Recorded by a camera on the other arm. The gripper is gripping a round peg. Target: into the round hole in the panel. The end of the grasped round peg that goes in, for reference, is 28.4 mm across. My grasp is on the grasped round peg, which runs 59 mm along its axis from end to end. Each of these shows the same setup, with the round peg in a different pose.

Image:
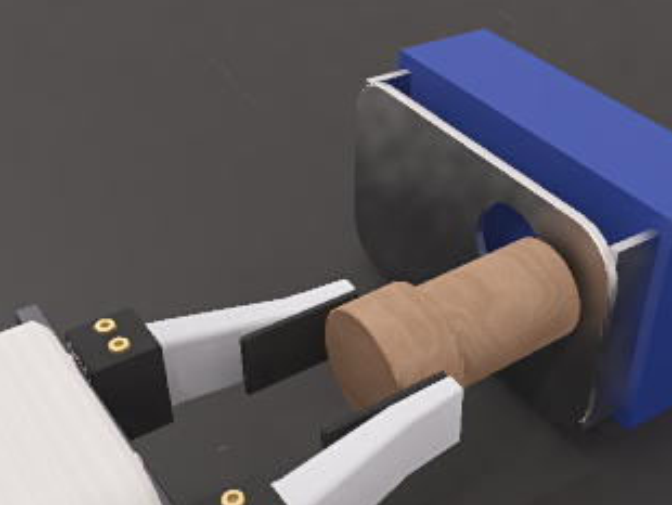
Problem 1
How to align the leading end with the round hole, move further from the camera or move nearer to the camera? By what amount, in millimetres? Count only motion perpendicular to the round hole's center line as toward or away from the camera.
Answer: 11.7 mm further

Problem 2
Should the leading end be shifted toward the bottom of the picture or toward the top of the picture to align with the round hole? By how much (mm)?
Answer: 12.3 mm up
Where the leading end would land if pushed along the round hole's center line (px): (549, 284)

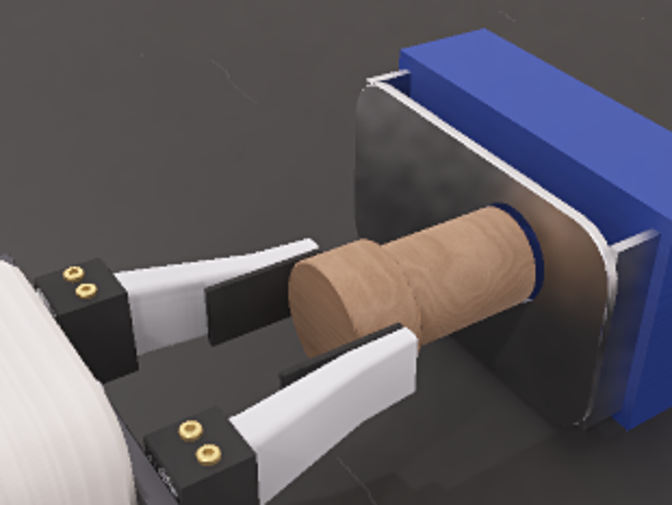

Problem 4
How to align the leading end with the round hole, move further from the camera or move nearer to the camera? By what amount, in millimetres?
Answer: 0.0 mm

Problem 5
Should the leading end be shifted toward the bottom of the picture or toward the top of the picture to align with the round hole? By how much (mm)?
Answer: 0.0 mm
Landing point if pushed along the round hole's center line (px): (509, 252)

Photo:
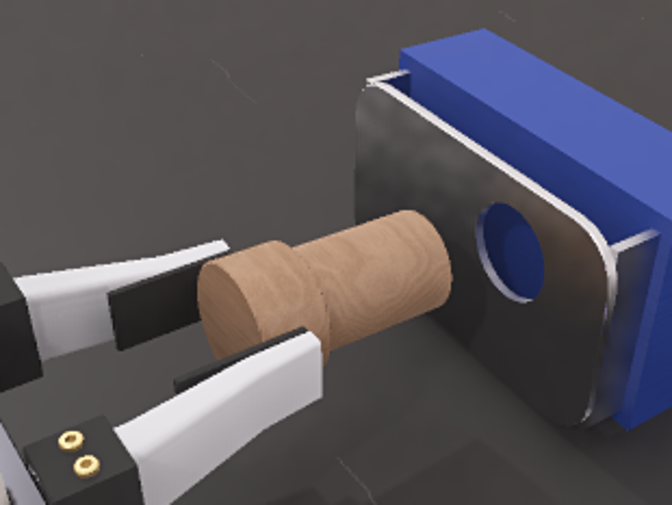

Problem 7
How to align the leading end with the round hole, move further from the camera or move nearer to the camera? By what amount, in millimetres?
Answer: 7.7 mm nearer

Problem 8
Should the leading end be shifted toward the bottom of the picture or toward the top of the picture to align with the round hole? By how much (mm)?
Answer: 7.4 mm down
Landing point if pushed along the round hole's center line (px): (485, 234)

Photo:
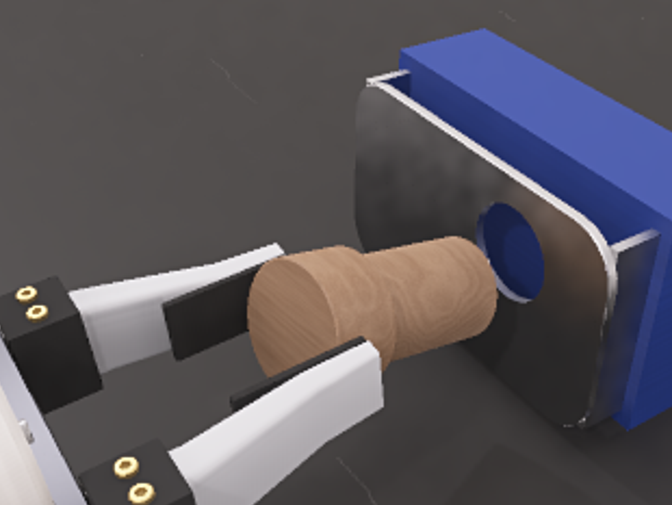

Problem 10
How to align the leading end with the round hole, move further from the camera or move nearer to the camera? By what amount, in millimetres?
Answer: 4.6 mm nearer

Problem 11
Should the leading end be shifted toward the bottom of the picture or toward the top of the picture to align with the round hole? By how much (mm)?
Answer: 3.6 mm up
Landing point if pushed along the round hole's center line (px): (505, 267)
